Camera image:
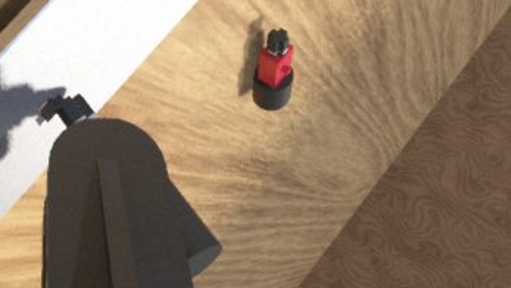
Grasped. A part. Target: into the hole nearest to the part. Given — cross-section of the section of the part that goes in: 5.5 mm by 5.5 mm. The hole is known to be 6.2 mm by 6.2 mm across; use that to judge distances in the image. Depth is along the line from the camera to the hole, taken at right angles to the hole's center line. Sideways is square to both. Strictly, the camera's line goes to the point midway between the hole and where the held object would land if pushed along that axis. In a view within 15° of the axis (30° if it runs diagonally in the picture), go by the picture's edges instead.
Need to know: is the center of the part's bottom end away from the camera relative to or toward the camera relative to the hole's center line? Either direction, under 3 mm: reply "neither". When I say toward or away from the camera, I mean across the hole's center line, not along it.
neither
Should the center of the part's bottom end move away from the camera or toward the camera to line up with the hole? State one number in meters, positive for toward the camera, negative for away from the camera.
0.0021
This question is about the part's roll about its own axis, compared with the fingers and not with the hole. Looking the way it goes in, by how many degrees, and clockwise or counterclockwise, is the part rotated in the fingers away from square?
It's rotated 28° counterclockwise away from square.
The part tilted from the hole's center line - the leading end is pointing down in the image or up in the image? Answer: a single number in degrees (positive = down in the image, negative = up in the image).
-14
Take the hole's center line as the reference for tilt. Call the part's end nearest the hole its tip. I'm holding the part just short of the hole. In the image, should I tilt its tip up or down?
Down
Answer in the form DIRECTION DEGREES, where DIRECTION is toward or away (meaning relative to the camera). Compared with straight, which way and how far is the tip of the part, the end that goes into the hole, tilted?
away 4
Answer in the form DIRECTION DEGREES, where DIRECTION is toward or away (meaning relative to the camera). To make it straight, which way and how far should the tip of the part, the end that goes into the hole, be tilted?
toward 4
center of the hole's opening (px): [49, 110]
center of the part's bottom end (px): [69, 103]
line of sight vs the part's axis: 62°
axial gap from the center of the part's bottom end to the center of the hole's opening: 0.0013 m
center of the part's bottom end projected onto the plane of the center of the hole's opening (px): [63, 99]
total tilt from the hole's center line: 15°
